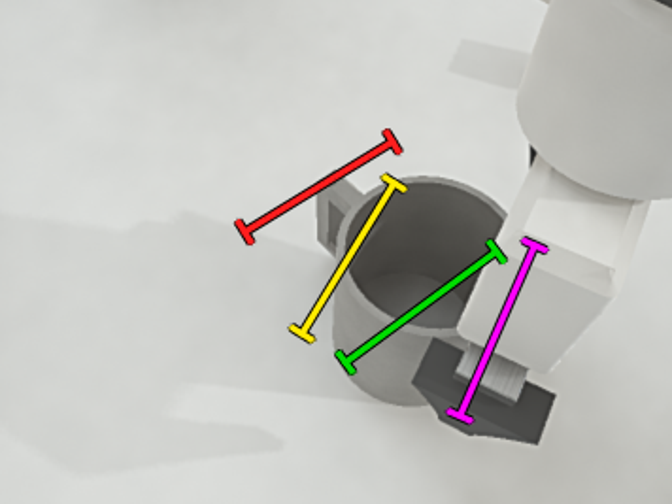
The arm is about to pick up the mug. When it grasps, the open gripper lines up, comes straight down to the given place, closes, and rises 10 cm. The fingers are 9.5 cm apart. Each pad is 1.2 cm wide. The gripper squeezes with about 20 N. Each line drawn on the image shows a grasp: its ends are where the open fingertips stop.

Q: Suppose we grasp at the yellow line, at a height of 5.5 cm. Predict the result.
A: It's held firmly, and lifts cleanly.
